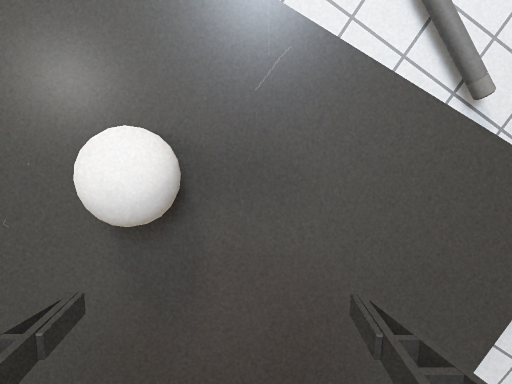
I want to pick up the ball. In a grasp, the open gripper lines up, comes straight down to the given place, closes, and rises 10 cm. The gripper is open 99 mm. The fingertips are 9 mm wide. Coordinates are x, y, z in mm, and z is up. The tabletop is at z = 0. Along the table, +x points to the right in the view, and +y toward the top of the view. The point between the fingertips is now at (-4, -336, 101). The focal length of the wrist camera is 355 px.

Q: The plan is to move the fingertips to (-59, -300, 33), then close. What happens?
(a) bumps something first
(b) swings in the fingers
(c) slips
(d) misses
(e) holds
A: e
